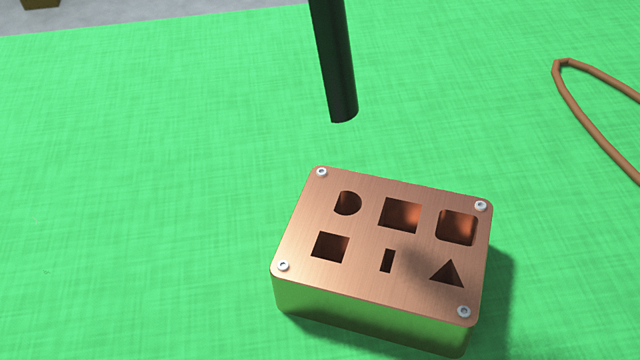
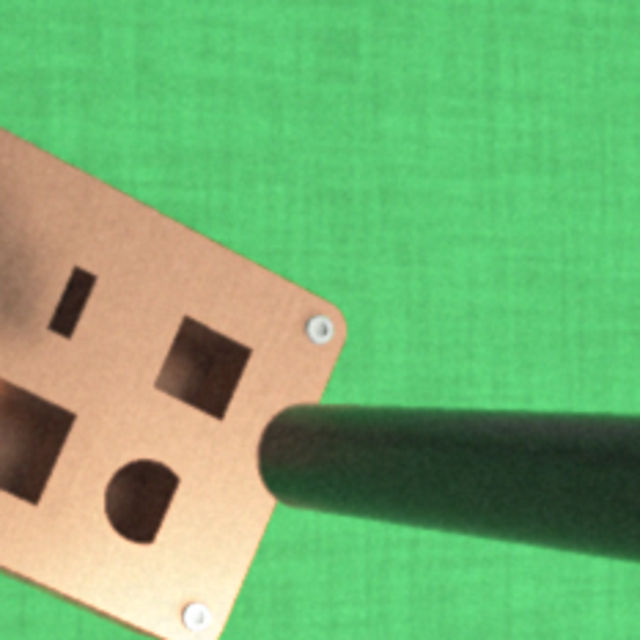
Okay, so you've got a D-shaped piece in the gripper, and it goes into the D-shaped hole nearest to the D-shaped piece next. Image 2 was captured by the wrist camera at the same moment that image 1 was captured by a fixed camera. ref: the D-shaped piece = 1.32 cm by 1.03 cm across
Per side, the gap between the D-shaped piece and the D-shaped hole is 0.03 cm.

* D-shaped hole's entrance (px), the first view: x=346, y=202
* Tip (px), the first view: x=339, y=110
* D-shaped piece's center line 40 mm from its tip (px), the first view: x=321, y=3
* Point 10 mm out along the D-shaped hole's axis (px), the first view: x=346, y=187
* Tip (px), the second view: x=303, y=456
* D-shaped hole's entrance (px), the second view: x=145, y=501
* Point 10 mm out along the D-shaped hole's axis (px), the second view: x=163, y=502
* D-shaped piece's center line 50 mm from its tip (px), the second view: x=555, y=480
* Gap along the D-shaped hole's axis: 59 mm
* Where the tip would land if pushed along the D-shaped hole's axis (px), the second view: x=163, y=461
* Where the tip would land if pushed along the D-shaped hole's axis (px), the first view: x=341, y=215

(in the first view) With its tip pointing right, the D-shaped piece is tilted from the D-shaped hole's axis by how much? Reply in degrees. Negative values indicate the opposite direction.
7

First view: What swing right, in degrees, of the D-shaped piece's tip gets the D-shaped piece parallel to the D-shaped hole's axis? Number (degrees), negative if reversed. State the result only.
-7

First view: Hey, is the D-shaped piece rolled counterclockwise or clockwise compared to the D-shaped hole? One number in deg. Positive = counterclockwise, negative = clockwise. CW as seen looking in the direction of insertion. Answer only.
24

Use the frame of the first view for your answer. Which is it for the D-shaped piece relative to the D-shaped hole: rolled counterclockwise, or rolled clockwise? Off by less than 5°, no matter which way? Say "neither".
Counterclockwise

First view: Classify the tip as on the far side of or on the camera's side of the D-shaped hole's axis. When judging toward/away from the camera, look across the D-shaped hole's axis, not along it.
Camera's side

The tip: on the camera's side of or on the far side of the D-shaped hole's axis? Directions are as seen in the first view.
Camera's side

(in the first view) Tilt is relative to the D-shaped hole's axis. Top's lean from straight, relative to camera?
3° away from the camera.

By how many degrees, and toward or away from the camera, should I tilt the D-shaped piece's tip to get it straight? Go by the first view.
3 degrees, away from the camera.

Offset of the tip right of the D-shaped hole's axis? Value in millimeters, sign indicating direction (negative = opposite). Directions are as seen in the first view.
-2

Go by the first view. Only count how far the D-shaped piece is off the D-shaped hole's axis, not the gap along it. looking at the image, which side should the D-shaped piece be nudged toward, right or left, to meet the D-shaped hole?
right
